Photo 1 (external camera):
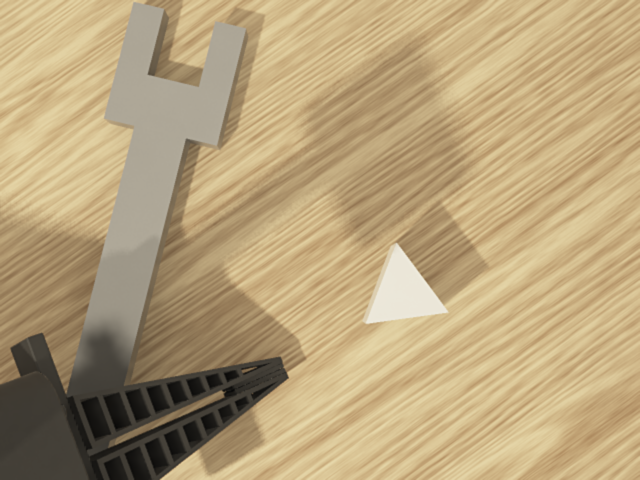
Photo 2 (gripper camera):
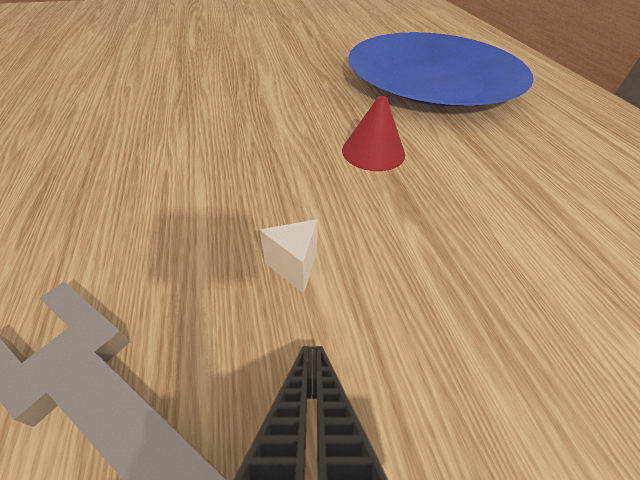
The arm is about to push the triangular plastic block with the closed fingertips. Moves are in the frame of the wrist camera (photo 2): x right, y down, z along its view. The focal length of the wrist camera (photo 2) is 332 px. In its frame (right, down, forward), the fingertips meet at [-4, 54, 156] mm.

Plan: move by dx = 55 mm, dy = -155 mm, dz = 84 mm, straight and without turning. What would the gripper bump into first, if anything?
Nothing
